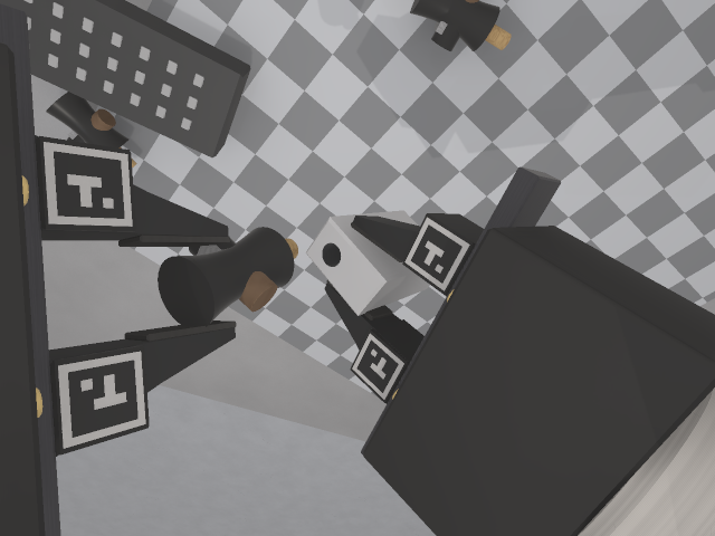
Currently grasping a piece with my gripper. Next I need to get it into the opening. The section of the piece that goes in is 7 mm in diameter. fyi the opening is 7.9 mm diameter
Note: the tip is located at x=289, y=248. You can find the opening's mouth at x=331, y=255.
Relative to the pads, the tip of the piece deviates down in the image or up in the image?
Up

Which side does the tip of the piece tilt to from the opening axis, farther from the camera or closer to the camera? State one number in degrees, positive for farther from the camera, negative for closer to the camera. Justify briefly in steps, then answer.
Tip at x=289, y=248
30 mm back along its center line: x=221, y=278
If it were straight, that would be at x=210, y=261
The difference has a component of 5.7 px closer to the camera
At about 2.36 px/mm, that's 5.7 / 2.36 = 2.4 mm
Its tail end leans asin(2.4 / 30) = 5° that way, so its tip points farther from the camera
Final answer: 5

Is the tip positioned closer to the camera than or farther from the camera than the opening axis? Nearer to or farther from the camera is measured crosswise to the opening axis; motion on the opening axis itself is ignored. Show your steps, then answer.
Tip at x=289, y=248, opening at x=331, y=255
Gap along the axis ≈ 10.1 mm
Pushed straight in, it lands at x=310, y=245
Its miss has a component of 18.4 px farther from the camera
Scale that way ≈ 2.31 px/mm
Offset = 18.4 / 2.31 = 8.0 mm
Final answer: Farther

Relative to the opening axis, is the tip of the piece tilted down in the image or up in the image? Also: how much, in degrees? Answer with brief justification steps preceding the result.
Tip at x=289, y=248
30 mm back along its center line: x=221, y=278
If it were straight, that would be at x=210, y=261
The difference has a component of 18.6 px down in the image
At about 3.79 px/mm, that's 18.6 / 3.79 = 4.9 mm
Its tail end leans asin(4.9 / 30) = 9° that way, so its tip points up in the image
Final answer: 9 deg up

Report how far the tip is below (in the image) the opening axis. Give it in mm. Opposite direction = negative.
-4.3

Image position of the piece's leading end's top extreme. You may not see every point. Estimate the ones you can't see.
x=286, y=238

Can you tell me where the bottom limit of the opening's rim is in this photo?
x=333, y=266

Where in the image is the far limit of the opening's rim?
x=322, y=256

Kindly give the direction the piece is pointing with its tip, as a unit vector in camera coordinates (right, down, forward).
[0.48, -0.29, 0.83]

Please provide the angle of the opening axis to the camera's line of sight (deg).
40

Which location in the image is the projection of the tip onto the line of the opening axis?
x=310, y=259
